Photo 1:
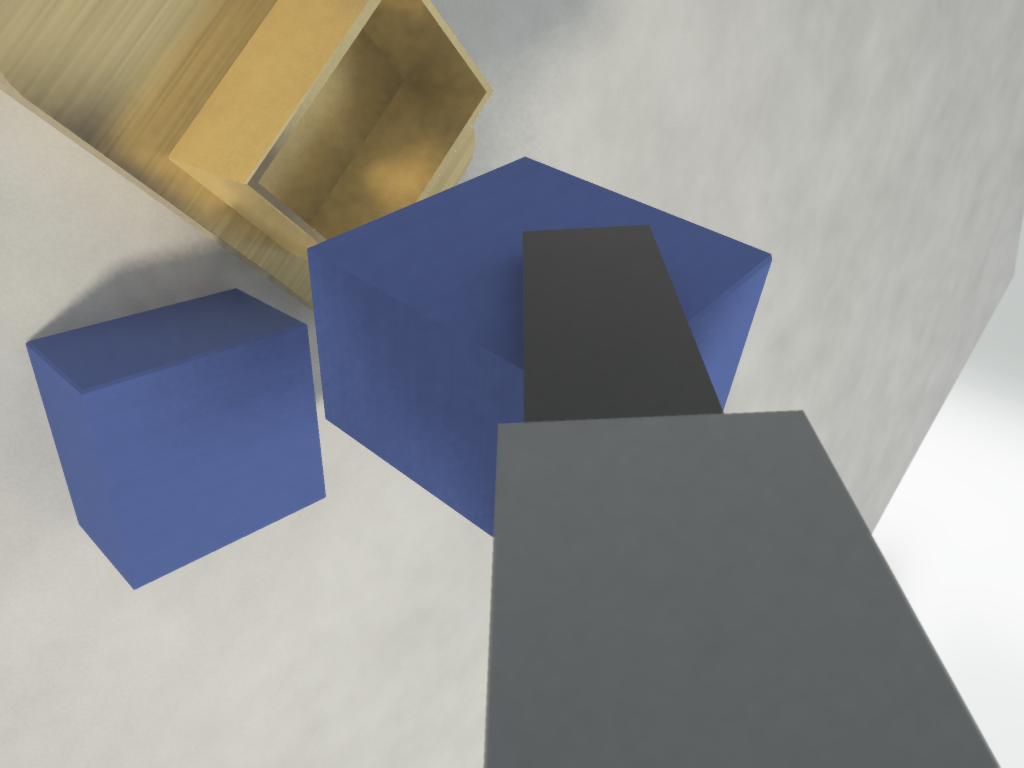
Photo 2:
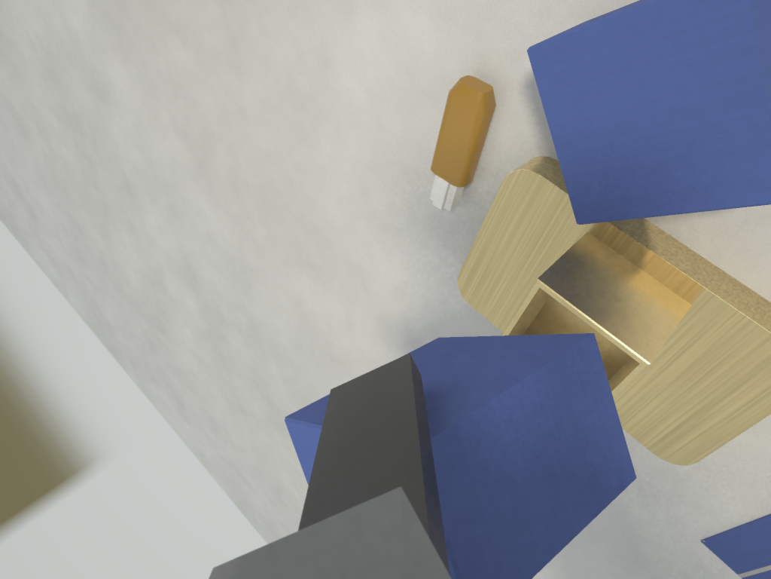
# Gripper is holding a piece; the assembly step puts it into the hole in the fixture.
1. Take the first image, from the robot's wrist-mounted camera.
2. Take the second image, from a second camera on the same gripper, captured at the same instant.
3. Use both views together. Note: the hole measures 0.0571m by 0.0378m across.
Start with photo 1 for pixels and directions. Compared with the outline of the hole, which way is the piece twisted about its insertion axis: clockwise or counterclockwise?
It's twisted clockwise.
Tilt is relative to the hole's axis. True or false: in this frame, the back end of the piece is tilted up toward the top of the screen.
False
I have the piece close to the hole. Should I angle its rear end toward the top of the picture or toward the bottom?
Top
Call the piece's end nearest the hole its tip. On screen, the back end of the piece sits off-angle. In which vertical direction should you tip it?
Up
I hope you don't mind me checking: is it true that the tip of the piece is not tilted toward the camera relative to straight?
No
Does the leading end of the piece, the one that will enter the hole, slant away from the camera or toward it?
toward
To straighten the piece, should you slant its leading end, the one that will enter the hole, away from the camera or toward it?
away
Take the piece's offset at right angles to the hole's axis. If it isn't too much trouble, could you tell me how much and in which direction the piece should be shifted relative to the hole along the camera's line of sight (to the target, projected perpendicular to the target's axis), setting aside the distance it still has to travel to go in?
12 mm away from the camera
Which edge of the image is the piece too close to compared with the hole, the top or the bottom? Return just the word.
bottom
